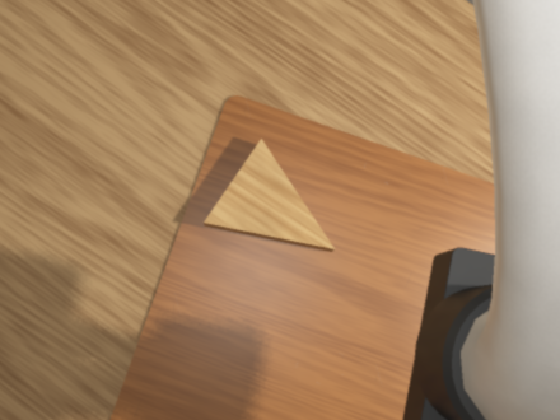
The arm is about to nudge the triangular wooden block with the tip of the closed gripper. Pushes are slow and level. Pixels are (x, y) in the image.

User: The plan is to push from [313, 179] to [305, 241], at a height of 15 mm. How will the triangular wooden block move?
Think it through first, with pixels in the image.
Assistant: In the image, it goes mostly down.
The center of mass is at [265, 205].
The push's line passes right of the center of mass.
Pushing down, right of the center of mass, turns it clockwise.
Answer: It slides, and turns clockwise by about 25° (seen from above).
